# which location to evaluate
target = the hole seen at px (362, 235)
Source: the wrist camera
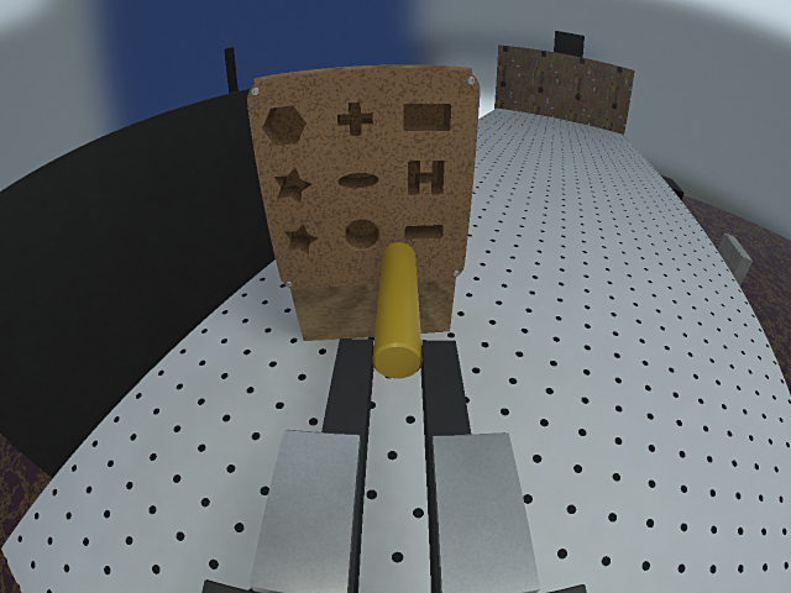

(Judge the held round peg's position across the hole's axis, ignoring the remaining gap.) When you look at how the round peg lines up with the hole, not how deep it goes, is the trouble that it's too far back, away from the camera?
Yes

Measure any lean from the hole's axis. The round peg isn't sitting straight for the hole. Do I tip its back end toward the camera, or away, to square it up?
Away

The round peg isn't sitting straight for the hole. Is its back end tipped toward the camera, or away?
Toward

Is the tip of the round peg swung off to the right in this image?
Yes.

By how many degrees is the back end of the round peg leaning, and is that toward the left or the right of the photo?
5°, toward the left.

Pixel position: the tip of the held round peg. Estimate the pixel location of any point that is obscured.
[398, 256]

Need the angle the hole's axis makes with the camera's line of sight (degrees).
28 degrees

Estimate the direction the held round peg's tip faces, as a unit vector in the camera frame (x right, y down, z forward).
[0.00, -0.56, 0.83]

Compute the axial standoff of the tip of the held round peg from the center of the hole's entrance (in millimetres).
7.3 mm

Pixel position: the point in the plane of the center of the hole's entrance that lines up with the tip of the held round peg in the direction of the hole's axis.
[397, 250]
